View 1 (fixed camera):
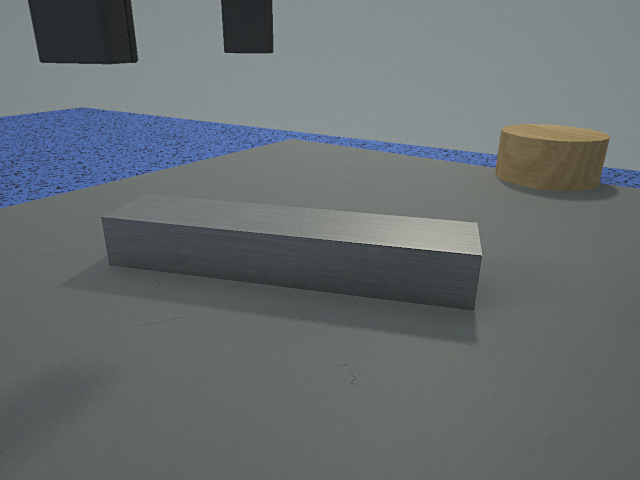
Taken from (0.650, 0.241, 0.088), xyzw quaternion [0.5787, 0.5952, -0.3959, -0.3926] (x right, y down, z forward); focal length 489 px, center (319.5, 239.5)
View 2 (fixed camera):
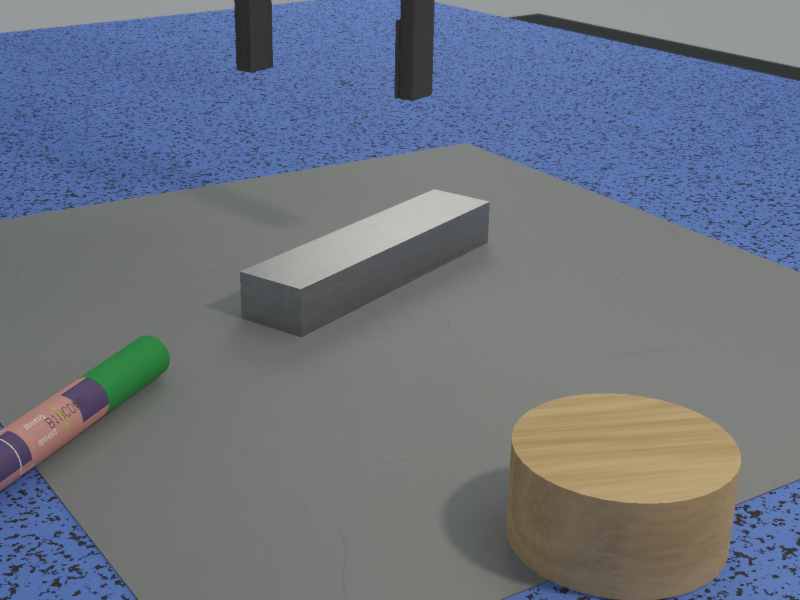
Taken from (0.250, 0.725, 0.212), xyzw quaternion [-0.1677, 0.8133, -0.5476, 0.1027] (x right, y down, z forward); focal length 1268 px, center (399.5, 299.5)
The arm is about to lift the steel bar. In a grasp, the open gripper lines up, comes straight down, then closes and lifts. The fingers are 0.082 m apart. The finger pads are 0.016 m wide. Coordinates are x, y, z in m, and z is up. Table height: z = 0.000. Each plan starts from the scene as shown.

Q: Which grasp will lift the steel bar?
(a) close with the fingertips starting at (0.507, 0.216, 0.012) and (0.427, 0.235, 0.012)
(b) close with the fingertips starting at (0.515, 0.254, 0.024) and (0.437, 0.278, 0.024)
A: (a)
